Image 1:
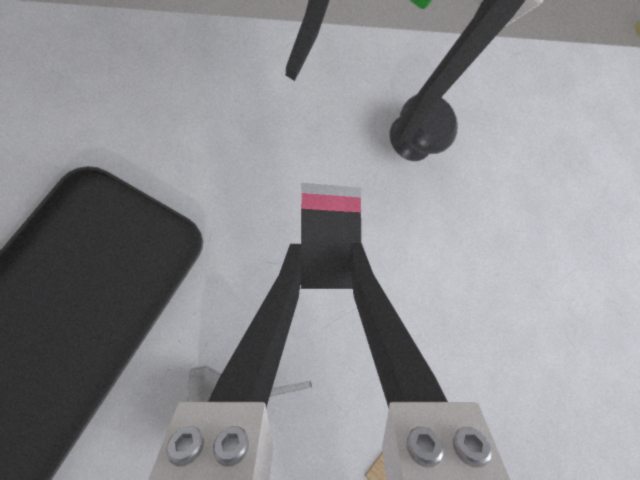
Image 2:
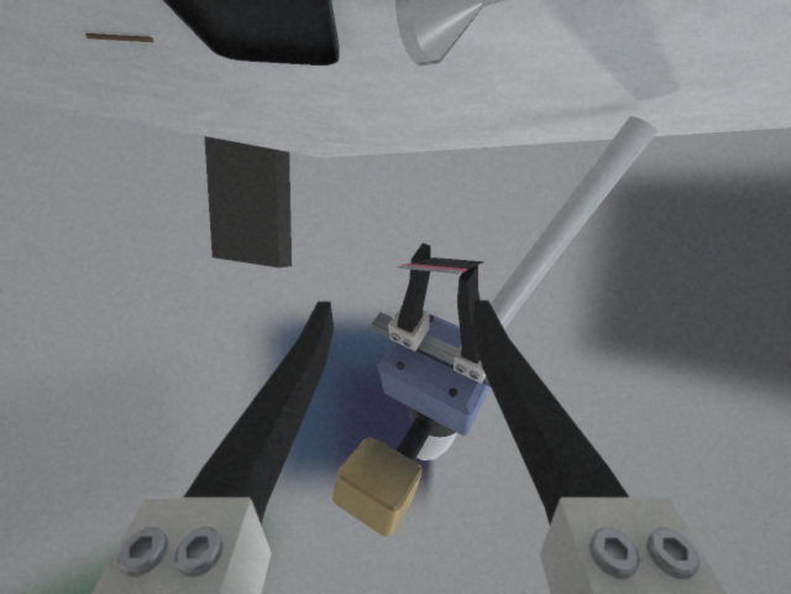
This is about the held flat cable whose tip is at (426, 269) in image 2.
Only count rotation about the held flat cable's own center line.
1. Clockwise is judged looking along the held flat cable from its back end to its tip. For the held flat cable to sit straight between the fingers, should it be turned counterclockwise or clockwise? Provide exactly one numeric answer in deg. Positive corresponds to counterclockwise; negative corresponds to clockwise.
16
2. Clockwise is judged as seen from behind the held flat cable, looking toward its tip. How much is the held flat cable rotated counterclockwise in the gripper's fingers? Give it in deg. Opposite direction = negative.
-16
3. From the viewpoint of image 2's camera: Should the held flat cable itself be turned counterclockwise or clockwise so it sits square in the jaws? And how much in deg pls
clockwise, 16 degrees
